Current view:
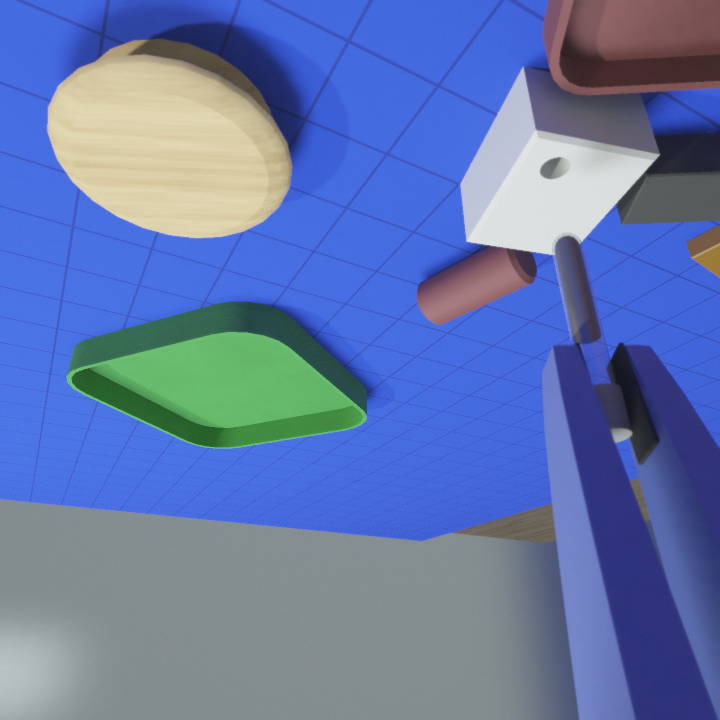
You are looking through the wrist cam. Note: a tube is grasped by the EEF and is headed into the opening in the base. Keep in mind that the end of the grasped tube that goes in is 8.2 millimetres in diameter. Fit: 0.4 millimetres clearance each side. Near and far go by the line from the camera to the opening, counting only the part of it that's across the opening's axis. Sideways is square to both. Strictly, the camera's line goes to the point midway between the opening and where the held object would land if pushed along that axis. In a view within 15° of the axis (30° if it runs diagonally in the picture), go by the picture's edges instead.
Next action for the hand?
Move the tube 1.2 mm right and 3.1 mm closer to the camera. Then guide it straight in.
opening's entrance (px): (555, 168)
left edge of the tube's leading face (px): (557, 238)
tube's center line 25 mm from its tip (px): (580, 308)
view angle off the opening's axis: 48°
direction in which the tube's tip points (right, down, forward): [0.00, -0.87, 0.49]
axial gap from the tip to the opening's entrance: 22.8 mm
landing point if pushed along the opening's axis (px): (552, 176)
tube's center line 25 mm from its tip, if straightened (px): (579, 310)
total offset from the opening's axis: 3.4 mm
